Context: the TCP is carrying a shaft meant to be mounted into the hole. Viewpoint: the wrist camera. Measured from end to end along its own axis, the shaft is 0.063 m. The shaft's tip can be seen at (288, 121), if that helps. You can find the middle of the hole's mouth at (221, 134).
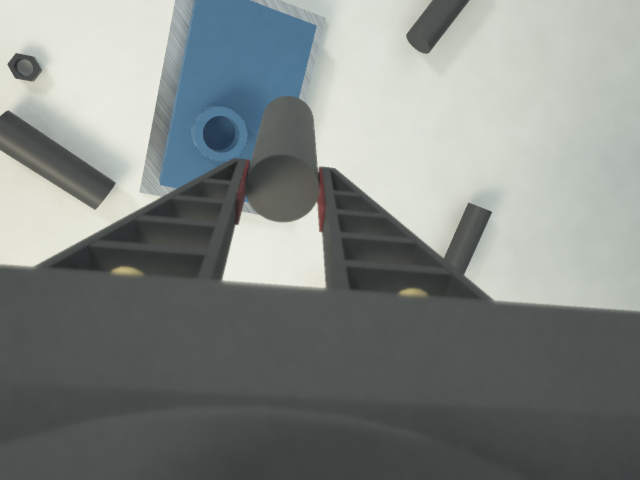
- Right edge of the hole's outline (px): (239, 133)
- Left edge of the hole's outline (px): (202, 135)
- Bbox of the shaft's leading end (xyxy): [262, 95, 313, 146]
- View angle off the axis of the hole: 10°
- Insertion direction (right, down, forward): [-0.35, -0.28, 0.90]
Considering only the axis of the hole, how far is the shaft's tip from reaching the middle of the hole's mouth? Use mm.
Unclear from nearly end-on: roughly 85 to 113 mm. A look from the side would settle it.
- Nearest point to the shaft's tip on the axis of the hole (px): (257, 155)
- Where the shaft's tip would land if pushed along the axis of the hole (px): (242, 111)
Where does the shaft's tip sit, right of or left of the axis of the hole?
Right
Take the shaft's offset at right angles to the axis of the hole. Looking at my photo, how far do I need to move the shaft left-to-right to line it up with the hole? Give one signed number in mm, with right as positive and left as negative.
-12.3 mm
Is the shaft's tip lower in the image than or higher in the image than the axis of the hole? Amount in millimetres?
12.0 mm higher
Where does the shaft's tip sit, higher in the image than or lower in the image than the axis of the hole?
Higher
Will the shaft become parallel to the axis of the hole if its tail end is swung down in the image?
No
